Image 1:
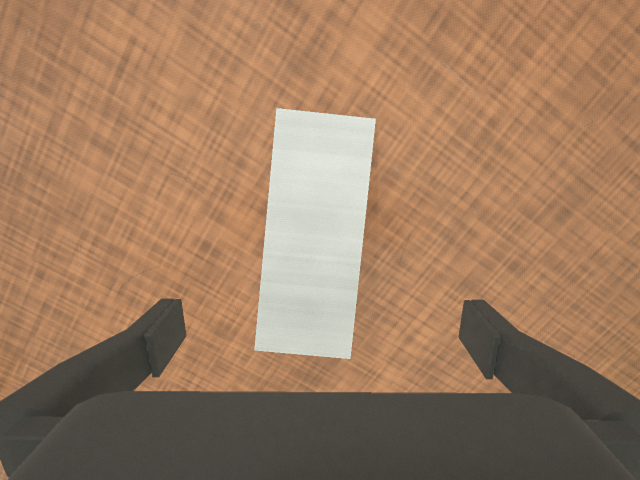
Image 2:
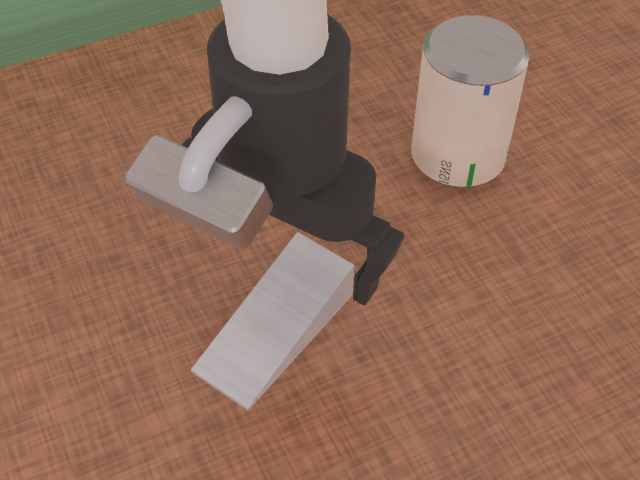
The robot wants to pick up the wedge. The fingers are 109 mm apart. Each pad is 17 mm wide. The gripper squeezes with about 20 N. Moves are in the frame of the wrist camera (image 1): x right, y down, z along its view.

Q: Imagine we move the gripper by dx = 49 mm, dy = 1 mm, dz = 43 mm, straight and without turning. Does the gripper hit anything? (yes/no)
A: yes

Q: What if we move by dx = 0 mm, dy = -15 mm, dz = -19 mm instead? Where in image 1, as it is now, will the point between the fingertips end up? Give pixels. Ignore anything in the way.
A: (322, 286)

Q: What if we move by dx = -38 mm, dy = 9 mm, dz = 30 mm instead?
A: (243, 323)
